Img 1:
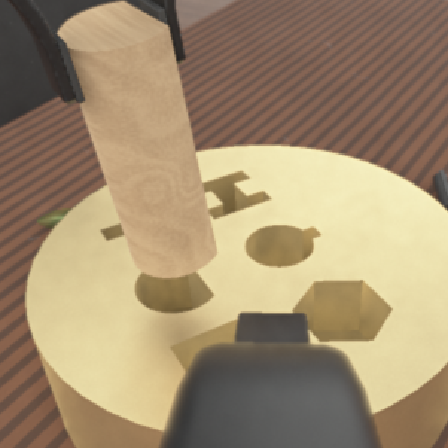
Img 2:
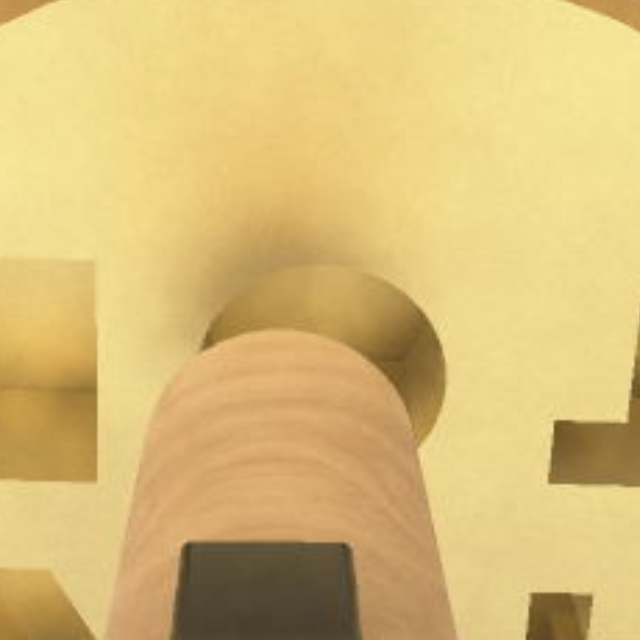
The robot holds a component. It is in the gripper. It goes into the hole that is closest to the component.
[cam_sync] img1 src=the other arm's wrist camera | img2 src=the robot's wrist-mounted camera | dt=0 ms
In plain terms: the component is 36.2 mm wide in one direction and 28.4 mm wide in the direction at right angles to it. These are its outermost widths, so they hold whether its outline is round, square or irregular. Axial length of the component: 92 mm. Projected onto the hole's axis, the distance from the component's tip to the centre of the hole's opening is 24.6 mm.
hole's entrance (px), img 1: (177, 283)
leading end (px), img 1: (176, 246)
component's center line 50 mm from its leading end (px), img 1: (147, 140)
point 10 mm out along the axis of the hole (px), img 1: (174, 266)
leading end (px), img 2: (279, 459)
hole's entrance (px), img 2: (320, 381)
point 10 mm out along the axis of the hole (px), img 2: (322, 412)
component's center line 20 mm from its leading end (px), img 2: (279, 522)
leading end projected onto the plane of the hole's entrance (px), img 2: (278, 379)
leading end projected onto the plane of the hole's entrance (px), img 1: (183, 292)
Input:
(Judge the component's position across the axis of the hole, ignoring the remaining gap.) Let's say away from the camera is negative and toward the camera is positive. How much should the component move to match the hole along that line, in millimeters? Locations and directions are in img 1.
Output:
-5.9 mm
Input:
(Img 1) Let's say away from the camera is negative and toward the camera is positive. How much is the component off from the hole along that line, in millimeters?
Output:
+5.9 mm
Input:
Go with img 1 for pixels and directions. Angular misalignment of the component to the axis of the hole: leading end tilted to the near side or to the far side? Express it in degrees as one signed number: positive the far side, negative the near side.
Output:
2
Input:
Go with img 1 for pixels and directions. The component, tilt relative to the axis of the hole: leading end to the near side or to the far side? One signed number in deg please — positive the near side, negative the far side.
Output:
-2
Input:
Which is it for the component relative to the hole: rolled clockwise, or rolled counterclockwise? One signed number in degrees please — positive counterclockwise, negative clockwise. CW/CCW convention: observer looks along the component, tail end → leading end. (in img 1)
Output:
6
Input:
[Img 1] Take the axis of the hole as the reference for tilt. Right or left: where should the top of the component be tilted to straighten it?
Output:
right
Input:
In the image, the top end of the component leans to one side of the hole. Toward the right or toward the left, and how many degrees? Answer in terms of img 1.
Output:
Toward the left, 5°
